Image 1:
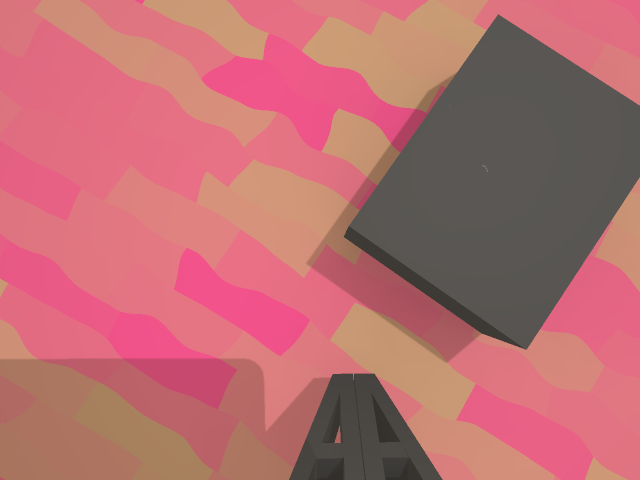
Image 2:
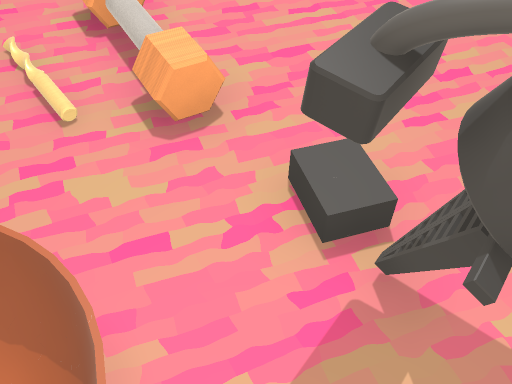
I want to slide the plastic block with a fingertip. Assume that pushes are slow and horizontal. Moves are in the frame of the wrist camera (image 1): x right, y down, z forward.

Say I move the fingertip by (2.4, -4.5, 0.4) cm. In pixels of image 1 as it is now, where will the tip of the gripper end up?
(450, 199)

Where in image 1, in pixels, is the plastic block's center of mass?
(489, 188)

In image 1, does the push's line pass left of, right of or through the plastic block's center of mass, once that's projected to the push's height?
Left of it

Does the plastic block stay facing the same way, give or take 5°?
No
